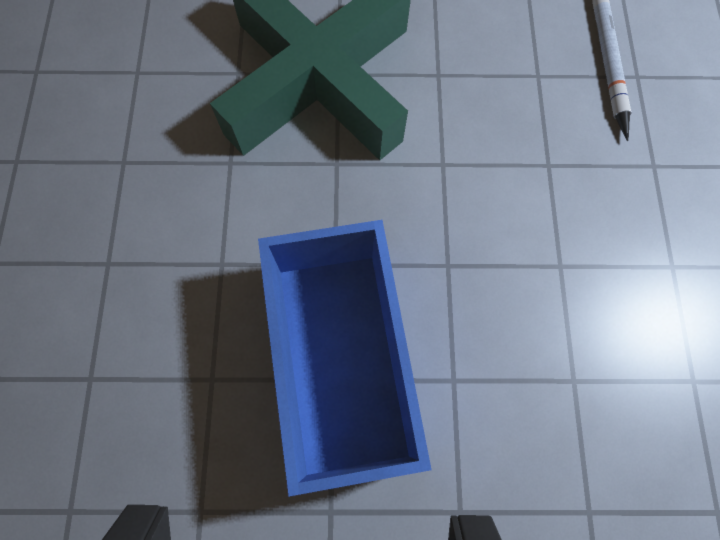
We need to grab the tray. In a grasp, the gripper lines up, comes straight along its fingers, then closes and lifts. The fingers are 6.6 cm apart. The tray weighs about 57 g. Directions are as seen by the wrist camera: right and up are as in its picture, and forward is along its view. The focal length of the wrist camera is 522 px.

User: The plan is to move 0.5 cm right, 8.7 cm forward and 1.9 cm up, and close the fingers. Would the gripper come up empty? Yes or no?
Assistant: No
